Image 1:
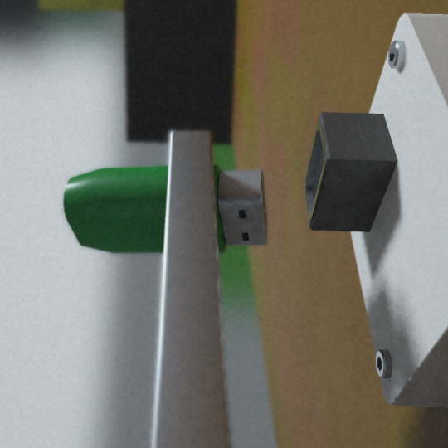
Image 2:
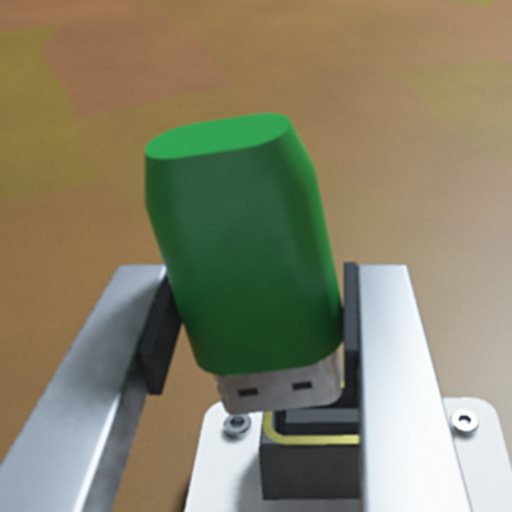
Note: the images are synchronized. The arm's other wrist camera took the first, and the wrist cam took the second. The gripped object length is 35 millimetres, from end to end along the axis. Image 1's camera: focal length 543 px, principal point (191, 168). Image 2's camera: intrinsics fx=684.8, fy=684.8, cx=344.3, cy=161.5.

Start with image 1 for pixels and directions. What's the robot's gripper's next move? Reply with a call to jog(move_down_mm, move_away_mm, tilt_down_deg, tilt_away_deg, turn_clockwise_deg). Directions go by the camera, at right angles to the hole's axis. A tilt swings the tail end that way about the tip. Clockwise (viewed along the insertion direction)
jog(-6.6, -1.8, -3, -9, -1)
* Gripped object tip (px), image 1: (264, 208)
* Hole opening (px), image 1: (314, 173)
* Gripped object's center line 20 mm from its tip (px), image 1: (156, 210)
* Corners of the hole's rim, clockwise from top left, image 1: (318, 123), (324, 158), (309, 219), (304, 184)
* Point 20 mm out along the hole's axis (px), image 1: (200, 169)
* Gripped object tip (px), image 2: (283, 389)
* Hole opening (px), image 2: (329, 411)
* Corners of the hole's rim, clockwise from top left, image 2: (274, 388), (385, 387), (389, 435), (269, 436)
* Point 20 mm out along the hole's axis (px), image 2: (327, 296)
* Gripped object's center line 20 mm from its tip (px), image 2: (249, 257)
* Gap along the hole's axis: 8.3 mm
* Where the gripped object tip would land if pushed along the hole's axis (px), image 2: (286, 434)
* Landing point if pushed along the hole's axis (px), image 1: (311, 210)
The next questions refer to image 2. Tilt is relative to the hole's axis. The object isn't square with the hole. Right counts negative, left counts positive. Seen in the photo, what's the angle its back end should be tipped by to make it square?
-9°
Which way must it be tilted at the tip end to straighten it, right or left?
left
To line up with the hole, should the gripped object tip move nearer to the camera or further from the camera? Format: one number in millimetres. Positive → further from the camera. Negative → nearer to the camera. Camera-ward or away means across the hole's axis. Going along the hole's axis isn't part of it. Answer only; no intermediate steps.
+3.4
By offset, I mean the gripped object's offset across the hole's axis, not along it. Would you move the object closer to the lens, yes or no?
No
